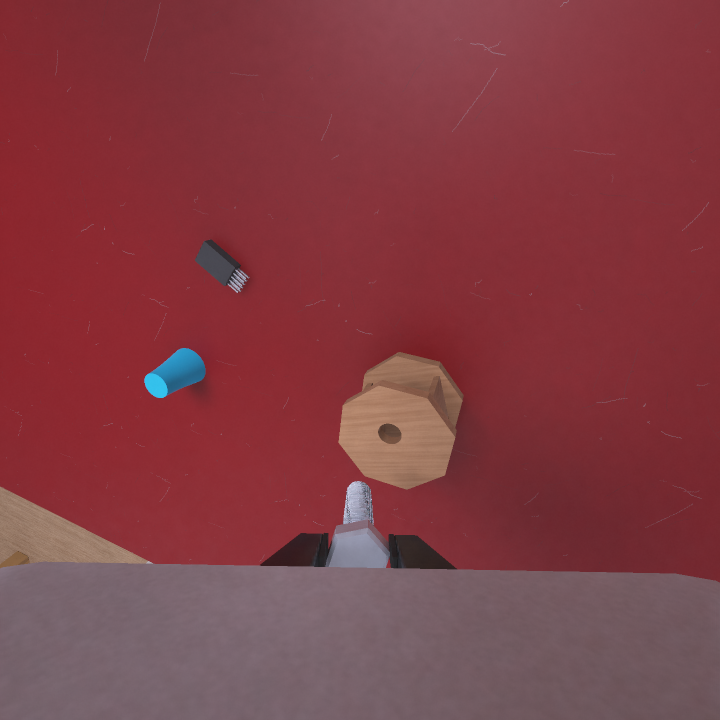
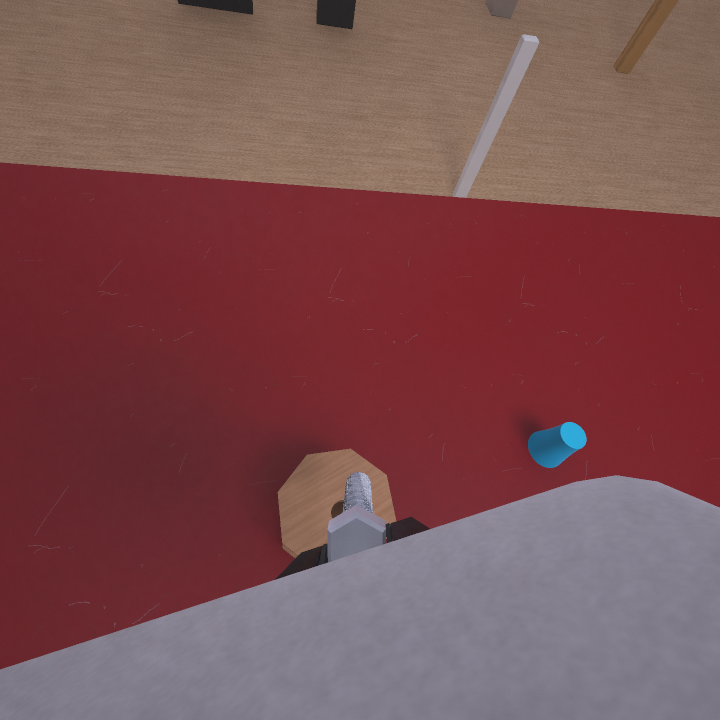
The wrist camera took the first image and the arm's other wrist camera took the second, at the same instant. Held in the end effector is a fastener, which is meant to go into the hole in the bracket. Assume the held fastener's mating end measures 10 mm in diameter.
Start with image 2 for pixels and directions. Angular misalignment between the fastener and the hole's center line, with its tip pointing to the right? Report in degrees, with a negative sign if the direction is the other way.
+8
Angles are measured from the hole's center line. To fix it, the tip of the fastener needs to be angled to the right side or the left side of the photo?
It needs to be angled to the left side.
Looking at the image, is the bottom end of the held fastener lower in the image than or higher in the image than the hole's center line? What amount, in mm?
6.2 mm higher
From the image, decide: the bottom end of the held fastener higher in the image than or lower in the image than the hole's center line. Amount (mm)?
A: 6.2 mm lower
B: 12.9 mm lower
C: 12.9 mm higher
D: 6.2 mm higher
D
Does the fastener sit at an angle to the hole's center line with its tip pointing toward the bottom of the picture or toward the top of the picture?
up
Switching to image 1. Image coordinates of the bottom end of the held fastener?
x=358, y=492
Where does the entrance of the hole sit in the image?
x=389, y=434
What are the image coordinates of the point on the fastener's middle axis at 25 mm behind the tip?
x=358, y=517
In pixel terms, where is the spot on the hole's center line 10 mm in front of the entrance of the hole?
x=384, y=446
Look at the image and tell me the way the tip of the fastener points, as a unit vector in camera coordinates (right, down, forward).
[0.00, -0.01, 1.00]
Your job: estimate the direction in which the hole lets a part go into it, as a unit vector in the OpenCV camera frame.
[0.31, -0.40, 0.86]
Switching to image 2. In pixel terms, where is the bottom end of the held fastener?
x=358, y=483
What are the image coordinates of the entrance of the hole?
x=343, y=512
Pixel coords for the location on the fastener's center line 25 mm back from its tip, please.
x=357, y=506
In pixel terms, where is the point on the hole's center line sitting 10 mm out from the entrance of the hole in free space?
x=345, y=509
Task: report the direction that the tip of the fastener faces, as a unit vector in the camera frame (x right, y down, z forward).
[0.00, -0.01, 1.00]
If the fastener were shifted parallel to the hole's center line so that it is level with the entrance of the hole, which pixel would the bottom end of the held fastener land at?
x=346, y=498
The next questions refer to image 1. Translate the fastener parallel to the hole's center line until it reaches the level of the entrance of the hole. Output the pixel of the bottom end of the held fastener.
x=382, y=442
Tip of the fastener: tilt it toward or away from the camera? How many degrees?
Toward, 29°
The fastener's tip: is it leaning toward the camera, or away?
away
